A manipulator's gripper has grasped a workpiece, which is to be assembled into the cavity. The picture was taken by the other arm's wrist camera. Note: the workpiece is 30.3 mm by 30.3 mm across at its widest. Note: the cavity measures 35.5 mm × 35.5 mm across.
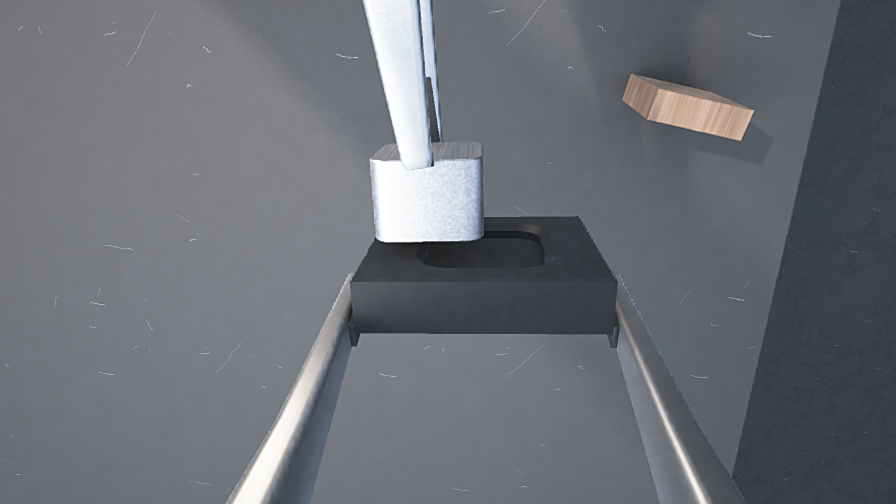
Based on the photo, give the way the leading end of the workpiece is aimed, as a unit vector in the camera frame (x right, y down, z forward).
[0.03, 0.94, 0.35]
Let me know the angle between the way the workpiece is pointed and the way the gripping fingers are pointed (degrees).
14°
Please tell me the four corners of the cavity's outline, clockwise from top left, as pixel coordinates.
[431, 225], [538, 224], [551, 264], [420, 265]
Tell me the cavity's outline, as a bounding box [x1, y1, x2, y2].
[420, 224, 551, 265]
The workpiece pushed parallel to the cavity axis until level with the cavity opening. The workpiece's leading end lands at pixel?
[433, 245]
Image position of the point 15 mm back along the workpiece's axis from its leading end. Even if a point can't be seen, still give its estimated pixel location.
[430, 175]
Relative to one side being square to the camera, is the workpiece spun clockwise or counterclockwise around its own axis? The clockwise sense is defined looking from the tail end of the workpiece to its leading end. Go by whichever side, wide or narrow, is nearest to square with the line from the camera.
clockwise
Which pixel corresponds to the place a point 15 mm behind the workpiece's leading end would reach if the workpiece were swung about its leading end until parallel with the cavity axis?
[430, 175]
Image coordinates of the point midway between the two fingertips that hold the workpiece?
[426, 168]
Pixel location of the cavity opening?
[484, 243]
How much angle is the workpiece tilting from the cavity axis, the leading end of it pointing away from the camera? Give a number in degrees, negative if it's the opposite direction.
0
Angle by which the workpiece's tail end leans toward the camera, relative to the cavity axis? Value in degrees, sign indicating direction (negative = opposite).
0
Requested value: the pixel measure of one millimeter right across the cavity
3.3
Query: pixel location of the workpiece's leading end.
[432, 225]
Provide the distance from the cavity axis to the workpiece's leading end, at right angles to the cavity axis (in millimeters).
15.6 mm
